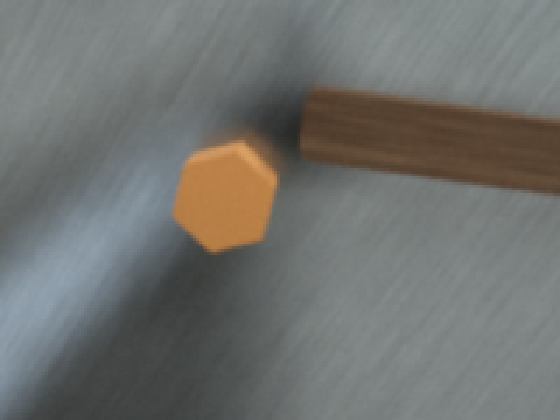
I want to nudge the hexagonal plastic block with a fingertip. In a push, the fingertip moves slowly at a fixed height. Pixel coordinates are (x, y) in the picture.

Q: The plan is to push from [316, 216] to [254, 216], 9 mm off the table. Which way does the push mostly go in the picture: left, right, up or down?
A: left

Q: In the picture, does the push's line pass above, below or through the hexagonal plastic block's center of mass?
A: Below it

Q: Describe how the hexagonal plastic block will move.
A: It slides, and turns clockwise by about 15° (seen from above).
